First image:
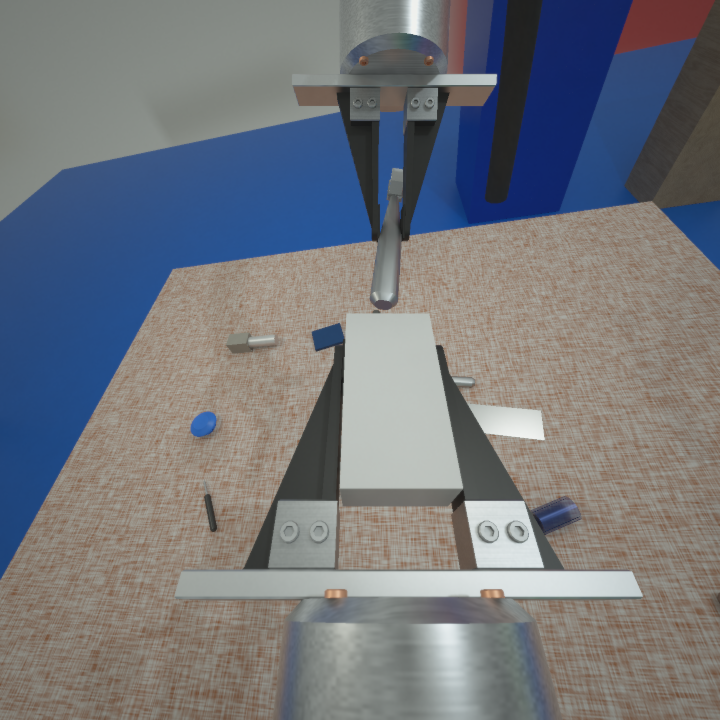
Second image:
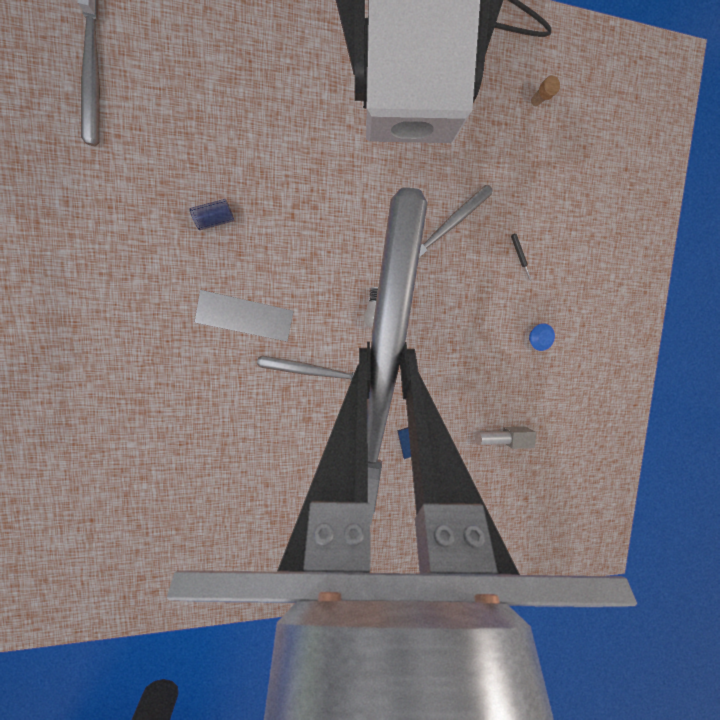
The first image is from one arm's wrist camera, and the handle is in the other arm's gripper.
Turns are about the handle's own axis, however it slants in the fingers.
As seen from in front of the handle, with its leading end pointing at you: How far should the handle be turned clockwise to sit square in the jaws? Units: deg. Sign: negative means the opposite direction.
-5.6

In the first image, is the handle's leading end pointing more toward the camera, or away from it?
Toward
